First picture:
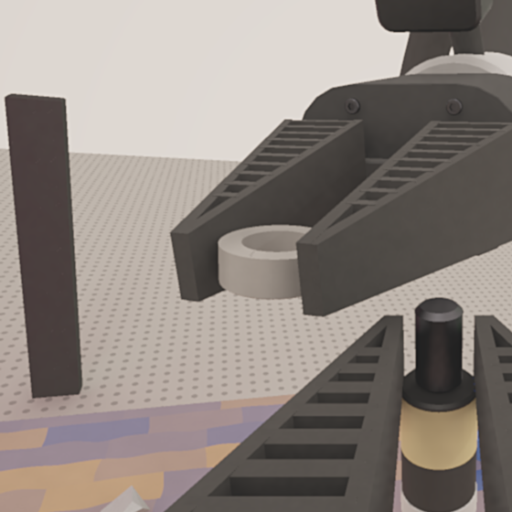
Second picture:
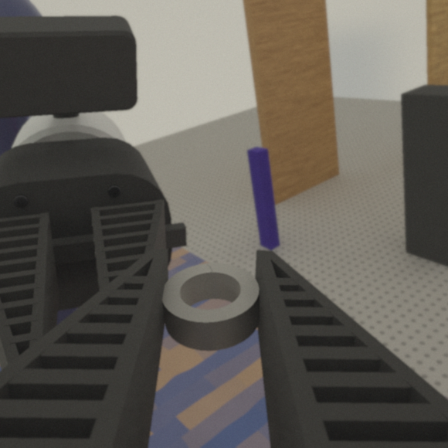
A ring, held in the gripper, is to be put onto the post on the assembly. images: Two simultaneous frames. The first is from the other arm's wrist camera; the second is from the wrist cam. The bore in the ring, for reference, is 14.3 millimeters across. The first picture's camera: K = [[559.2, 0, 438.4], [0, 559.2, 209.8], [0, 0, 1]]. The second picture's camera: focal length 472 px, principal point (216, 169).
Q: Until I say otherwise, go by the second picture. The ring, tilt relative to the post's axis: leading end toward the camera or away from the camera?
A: away
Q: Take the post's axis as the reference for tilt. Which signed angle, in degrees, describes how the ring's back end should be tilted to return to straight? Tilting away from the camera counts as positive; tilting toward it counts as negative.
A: +2°
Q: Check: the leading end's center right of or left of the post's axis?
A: right
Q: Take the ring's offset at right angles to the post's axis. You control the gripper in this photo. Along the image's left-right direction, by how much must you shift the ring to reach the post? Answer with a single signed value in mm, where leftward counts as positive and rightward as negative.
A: +33 mm
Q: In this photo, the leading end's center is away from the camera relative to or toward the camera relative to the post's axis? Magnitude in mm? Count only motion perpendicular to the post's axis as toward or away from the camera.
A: 0 mm
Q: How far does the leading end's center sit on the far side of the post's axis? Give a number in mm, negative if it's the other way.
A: 0
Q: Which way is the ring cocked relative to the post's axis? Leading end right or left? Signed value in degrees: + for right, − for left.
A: +4
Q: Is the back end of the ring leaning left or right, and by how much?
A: Left, 4°
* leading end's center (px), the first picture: (278, 278)
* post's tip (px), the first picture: (438, 305)
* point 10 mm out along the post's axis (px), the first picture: (438, 258)
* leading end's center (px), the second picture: (212, 317)
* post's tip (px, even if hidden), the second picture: (72, 351)
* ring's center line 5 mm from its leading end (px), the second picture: (211, 300)
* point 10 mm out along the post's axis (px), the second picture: (68, 314)
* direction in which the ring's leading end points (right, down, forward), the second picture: [0.06, 0.93, 0.37]
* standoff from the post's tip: 5 mm
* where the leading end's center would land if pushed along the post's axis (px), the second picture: (212, 333)
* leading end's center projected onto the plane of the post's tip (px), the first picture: (280, 298)
